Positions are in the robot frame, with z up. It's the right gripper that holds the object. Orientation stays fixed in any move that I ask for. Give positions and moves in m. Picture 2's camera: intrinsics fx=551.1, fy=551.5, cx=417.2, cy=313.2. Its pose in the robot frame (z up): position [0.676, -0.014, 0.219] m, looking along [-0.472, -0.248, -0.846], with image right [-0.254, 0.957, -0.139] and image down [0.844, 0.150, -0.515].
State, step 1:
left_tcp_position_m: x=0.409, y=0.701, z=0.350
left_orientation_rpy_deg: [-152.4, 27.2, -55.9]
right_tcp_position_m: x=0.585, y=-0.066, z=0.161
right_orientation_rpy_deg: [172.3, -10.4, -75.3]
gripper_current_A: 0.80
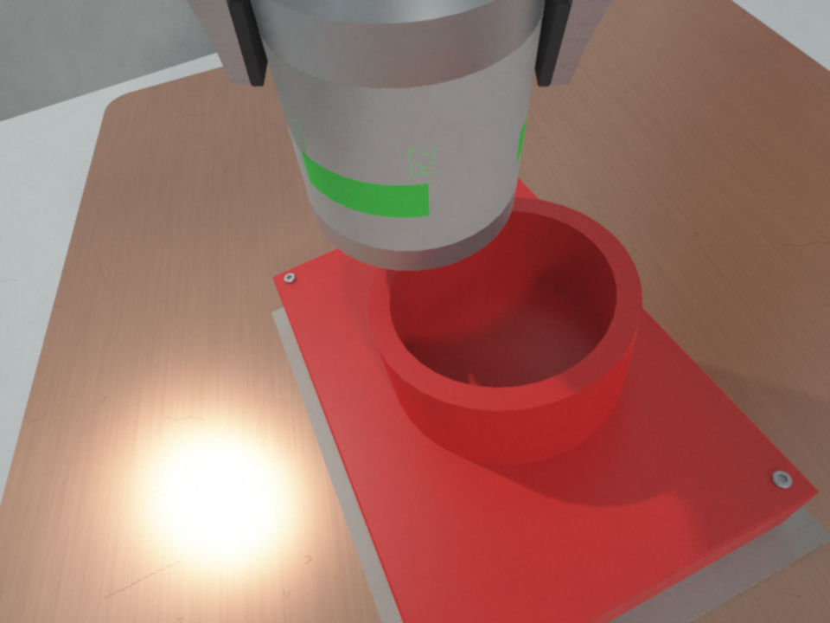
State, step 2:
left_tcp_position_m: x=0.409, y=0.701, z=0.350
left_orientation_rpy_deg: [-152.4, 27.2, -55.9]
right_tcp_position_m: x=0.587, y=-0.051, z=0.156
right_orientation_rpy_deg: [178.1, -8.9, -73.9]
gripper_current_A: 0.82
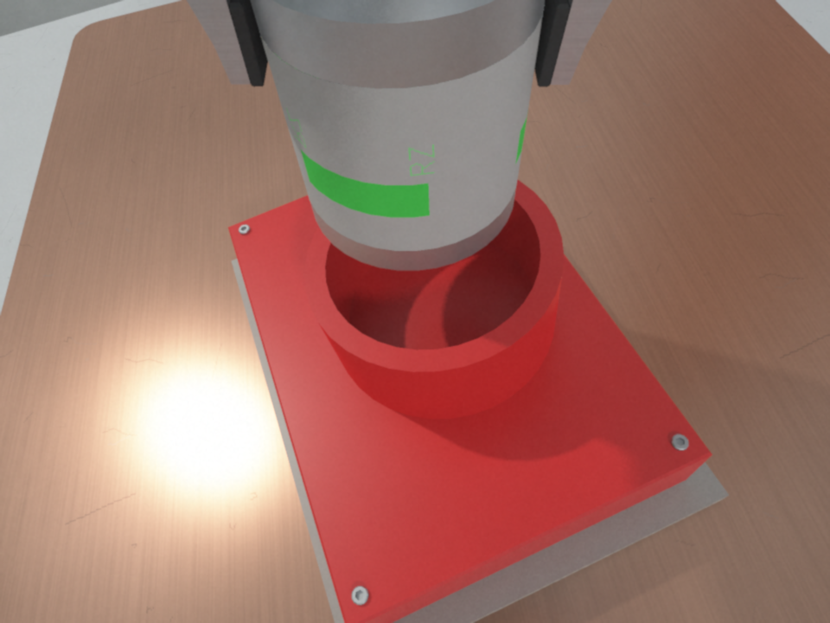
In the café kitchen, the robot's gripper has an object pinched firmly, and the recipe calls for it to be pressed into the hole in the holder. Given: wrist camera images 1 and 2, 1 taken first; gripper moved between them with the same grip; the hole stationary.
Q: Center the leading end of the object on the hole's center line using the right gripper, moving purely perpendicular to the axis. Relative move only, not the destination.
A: x=0.009, y=0.005, z=0.000
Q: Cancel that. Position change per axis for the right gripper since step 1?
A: x=0.002, y=0.015, z=-0.005
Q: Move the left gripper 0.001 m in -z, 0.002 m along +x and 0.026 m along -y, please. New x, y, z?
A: x=0.411, y=0.675, z=0.349
